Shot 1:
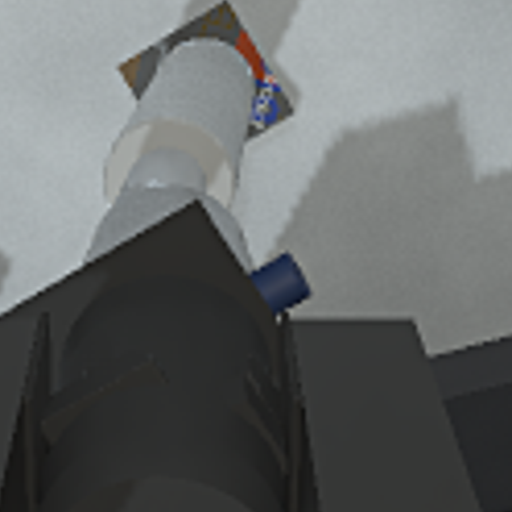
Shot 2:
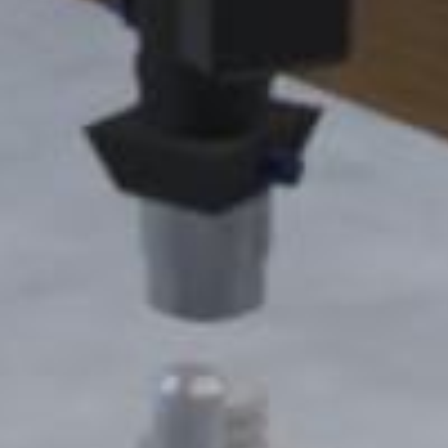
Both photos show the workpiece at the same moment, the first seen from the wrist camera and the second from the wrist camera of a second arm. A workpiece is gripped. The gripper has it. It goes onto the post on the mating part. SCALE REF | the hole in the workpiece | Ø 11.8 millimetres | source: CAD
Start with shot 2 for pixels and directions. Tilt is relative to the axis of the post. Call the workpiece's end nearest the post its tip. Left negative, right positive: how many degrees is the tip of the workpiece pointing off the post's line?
3.2°
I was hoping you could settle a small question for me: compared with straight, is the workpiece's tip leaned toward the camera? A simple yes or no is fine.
No
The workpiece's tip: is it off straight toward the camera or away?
Away, by 6.5°.
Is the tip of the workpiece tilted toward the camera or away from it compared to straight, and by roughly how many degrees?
Away from the camera, 6.5°
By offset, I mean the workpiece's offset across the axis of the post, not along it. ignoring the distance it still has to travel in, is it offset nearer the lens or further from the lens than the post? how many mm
nearer the lens, 3.1 mm
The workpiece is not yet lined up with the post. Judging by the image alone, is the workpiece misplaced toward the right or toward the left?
Toward the right
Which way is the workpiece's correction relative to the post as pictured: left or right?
Left
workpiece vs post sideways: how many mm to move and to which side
1.7 mm, left
